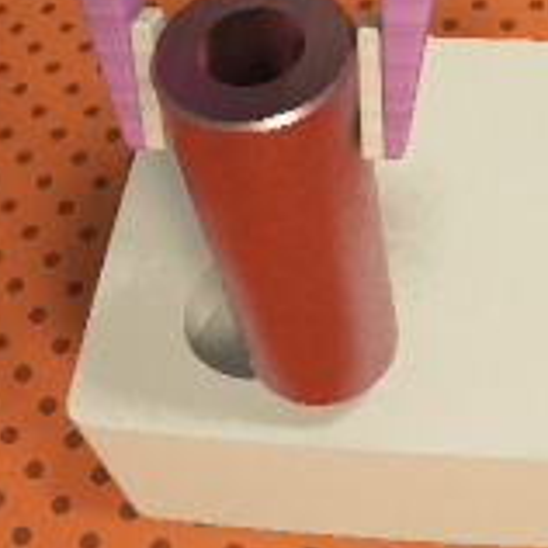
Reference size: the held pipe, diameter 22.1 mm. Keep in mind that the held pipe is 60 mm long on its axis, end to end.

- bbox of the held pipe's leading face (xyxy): [246, 272, 398, 405]
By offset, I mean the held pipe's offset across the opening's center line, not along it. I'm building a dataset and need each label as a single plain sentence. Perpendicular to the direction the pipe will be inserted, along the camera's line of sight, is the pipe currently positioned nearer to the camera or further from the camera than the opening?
It is positioned nearer to the camera.
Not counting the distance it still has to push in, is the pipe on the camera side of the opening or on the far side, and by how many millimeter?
On the camera side, 12 mm.
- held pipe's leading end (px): (321, 337)
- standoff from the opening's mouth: 8 mm
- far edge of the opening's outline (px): (240, 253)
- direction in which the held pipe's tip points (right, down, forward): [0.00, 0.64, 0.77]
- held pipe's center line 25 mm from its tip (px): (296, 238)
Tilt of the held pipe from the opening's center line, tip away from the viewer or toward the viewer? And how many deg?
0 deg
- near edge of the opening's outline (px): (274, 375)
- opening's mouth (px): (256, 312)
